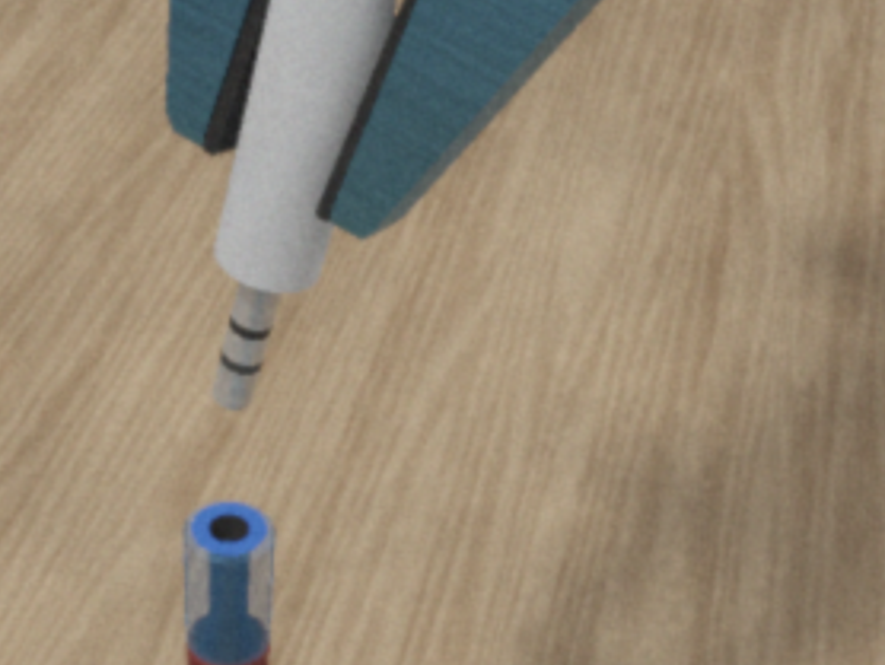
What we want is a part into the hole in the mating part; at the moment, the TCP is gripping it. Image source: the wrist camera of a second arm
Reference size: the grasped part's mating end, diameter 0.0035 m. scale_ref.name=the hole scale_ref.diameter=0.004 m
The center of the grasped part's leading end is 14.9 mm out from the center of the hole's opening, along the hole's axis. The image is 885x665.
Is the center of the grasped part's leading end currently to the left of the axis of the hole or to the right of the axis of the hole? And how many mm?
0 mm

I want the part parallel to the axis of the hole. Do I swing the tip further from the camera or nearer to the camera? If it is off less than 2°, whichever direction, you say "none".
none

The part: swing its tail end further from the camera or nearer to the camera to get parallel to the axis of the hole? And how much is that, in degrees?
0°

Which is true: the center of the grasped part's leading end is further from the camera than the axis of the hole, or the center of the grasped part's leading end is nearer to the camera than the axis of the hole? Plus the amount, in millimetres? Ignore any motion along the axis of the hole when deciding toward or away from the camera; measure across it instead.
0 mm

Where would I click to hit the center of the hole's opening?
[229, 528]

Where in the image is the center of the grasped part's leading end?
[230, 401]

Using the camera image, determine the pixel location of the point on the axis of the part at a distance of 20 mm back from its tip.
[285, 191]

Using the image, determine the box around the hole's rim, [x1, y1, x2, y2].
[208, 514, 250, 543]

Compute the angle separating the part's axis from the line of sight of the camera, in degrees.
53

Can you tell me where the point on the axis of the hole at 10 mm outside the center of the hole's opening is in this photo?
[230, 446]

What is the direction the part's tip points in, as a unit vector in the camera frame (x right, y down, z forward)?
[-0.25, 0.66, 0.71]

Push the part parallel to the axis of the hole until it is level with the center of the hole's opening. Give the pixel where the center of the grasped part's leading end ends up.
[229, 528]
